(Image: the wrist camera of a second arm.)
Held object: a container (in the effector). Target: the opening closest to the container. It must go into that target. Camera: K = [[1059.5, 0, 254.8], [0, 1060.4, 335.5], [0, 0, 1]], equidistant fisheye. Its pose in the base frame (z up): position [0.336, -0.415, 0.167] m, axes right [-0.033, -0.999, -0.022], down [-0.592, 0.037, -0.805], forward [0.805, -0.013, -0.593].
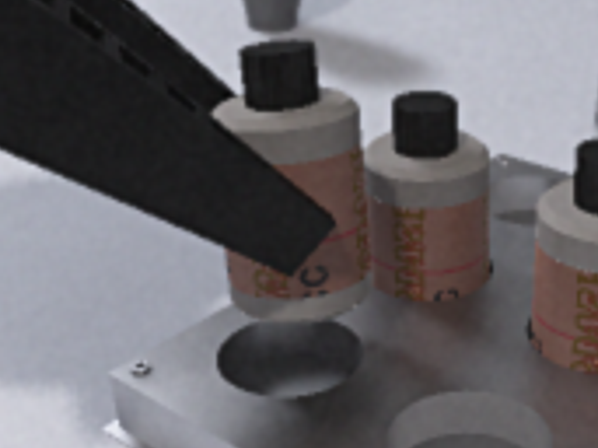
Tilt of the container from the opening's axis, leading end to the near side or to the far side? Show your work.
If it were straight, the container would be seen about 60° from end-on
It's seen about 66° from end-on
Its back end leans 66 - 60 = 6° to the far side, so its leading end points to the near side
=> Near side
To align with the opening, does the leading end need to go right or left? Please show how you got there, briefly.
Leading end at [302, 297], opening at [289, 353]
Gap along the axis ≈ 13.4 mm
Pushed straight in, it lands at [306, 347]
Its miss has a component of 16.9 px right
Scale that way ≈ 4.34 px/mm
Offset = 16.9 / 4.34 = 3.9 mm
=> Left
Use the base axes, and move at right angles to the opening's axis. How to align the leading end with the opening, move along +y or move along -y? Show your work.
Move right ≈ -3.9 mm, along [-0.01, -1.00, 0.07]
Move to the far side ≈ -2.1 mm, along [1.00, -0.02, -0.07]
y: -3.9 × -1.0 + -2.1 × -0.02 = 3.9 mm
=> +y
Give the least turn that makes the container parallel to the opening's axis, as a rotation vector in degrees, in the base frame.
[1, -7, 0]
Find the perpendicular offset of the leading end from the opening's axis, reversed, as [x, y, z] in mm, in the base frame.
[-2.1, 3.9, -0.1]
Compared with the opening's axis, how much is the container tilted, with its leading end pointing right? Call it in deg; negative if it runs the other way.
1
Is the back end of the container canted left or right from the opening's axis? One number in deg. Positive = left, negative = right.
1
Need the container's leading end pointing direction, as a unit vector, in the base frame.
[-0.19, -0.08, -0.98]
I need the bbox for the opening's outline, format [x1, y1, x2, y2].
[216, 315, 363, 397]
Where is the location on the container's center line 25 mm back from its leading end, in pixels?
[291, 191]
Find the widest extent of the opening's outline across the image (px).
147
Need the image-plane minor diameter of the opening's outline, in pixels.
81
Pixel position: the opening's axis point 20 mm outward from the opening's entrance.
[282, 277]
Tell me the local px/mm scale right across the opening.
4.4
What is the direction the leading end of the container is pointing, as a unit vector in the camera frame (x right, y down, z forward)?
[0.11, 0.90, 0.43]
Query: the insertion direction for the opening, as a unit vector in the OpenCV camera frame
[0.09, 0.84, 0.53]
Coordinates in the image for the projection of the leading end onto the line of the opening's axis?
[285, 303]
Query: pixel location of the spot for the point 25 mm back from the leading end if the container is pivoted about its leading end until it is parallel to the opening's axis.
[293, 196]
